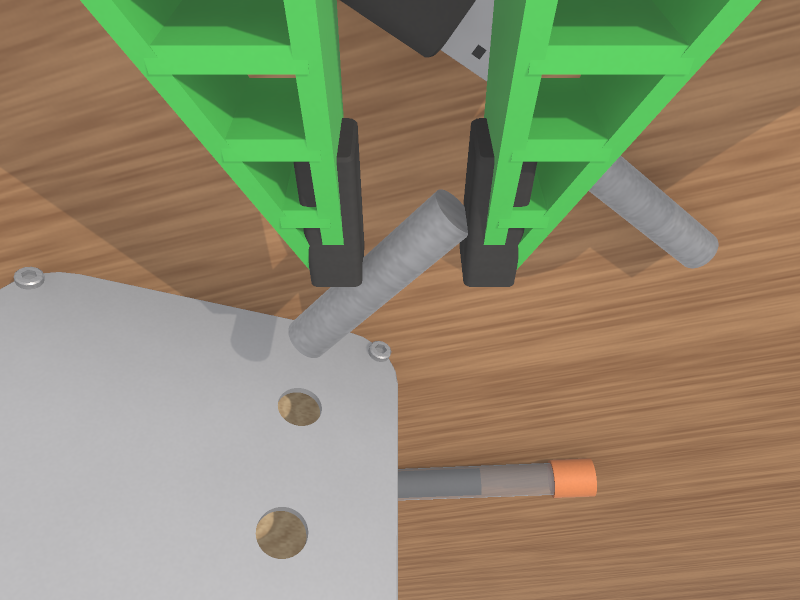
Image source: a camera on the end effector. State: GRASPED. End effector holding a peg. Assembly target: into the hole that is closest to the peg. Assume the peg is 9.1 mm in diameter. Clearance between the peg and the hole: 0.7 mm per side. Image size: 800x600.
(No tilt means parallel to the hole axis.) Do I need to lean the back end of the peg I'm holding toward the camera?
Yes.
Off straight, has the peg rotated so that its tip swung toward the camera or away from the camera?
Toward the camera
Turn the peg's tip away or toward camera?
away
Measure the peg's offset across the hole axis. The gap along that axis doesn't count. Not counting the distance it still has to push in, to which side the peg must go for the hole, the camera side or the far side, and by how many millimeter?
To the far side, 1 mm.
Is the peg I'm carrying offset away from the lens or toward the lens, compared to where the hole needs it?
It's offset toward the lens.
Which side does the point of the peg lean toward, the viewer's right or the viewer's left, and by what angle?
The viewer's left, 23°
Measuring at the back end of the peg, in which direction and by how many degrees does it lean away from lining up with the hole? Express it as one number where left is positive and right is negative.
-23°
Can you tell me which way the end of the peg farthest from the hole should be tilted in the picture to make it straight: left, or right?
Left
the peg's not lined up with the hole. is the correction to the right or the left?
to the right
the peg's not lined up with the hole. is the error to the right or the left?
to the left
